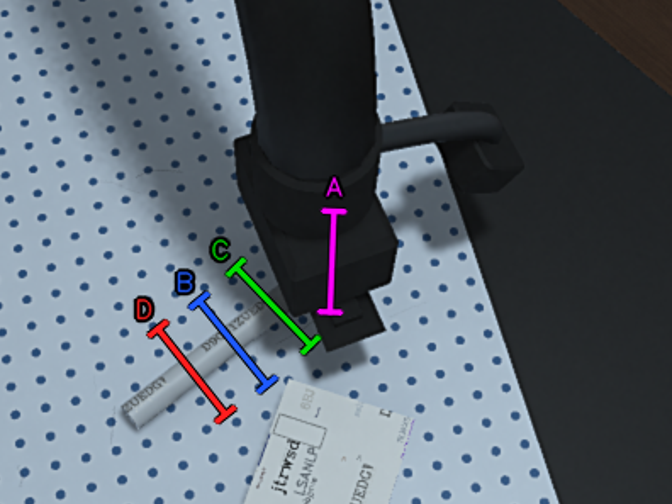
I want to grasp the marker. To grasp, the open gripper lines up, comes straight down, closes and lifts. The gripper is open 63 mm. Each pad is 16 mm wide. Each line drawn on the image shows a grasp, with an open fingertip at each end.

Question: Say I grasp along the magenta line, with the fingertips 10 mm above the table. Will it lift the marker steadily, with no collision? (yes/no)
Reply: no
